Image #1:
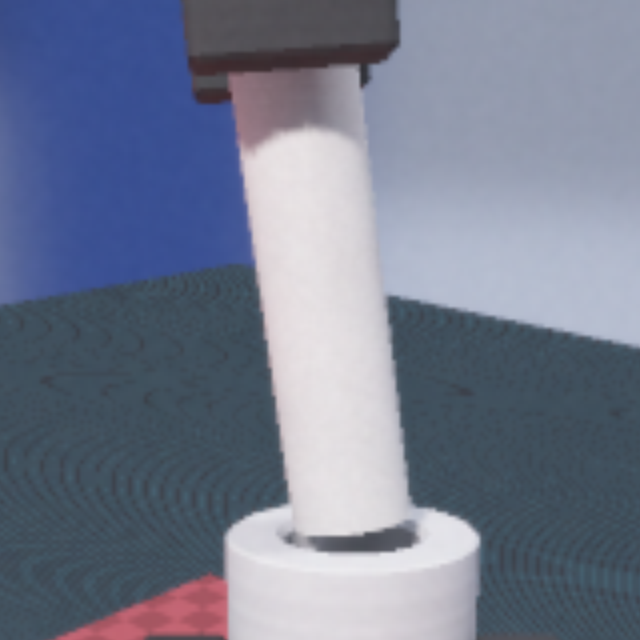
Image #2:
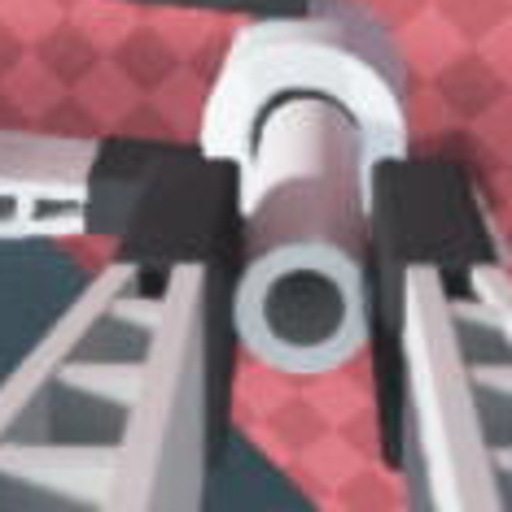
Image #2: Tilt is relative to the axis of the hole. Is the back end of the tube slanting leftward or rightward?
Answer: It slants rightward.

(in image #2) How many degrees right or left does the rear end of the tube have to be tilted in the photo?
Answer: 2° left.

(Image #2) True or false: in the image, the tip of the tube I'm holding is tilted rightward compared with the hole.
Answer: False

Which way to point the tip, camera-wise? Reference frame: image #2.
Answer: Toward the camera.

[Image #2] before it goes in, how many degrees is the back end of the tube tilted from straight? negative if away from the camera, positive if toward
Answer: +8°
